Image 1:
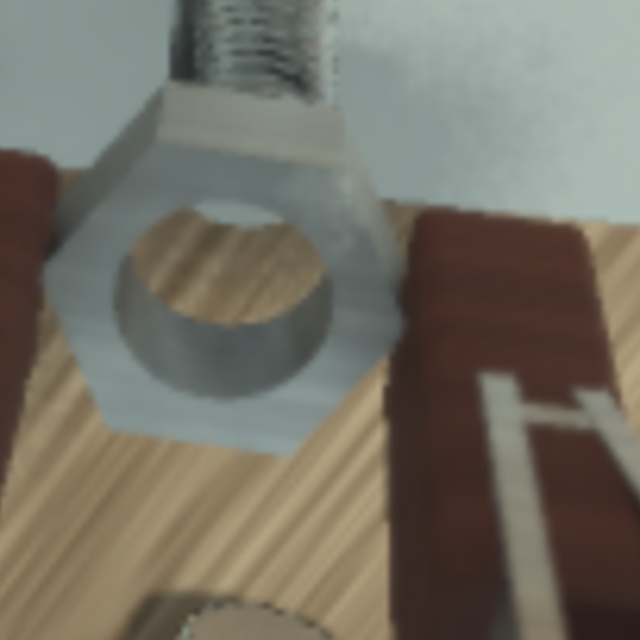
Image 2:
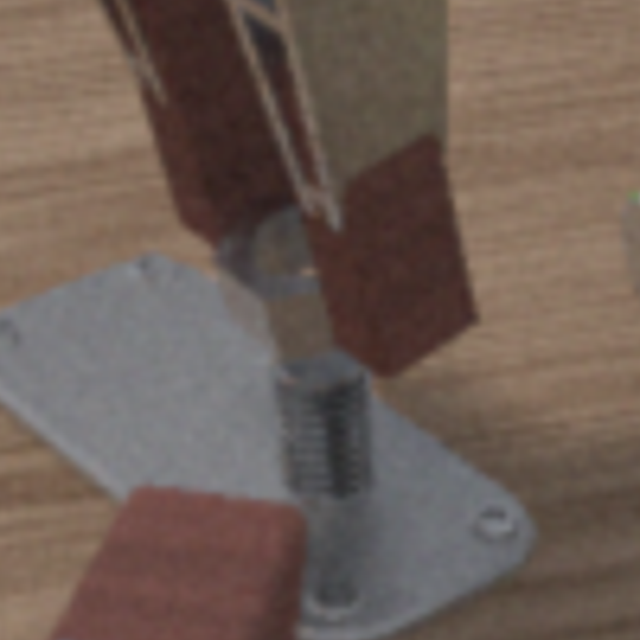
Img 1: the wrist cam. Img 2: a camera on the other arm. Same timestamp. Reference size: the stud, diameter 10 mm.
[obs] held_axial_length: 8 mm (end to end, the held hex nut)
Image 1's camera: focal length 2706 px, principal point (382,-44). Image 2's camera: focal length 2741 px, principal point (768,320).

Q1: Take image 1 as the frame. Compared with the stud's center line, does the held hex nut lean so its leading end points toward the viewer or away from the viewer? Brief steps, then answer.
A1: Leading end at (230,232)
10 mm back along its center line: (222,315)
If it were straight, that would be at (223,351)
The difference has a component of 33.1 px toward the viewer
At about 15.99 px/mm, that's 33.1 / 15.99 = 2.1 mm
Its back end leans asin(2.1 / 10) = 12° that way, so its leading end points away from the viewer
Final answer: away
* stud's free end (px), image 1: (248,159)
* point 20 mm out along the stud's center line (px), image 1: (237,393)
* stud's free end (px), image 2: (320,356)
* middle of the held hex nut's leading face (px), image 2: (321,303)
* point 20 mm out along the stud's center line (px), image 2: (310,187)
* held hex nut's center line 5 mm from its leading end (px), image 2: (311,266)
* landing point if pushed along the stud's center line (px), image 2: (325,359)
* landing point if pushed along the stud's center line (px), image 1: (234,158)

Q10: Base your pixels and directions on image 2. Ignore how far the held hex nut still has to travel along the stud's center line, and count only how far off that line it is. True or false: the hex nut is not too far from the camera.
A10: True

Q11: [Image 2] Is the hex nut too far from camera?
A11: No
